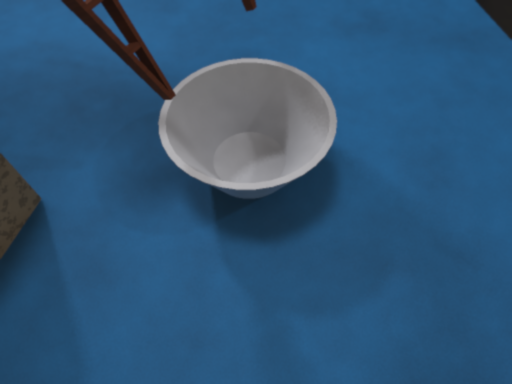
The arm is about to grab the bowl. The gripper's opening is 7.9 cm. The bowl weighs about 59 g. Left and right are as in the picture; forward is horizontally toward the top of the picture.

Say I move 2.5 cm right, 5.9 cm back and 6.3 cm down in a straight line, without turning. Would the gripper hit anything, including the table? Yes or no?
Yes
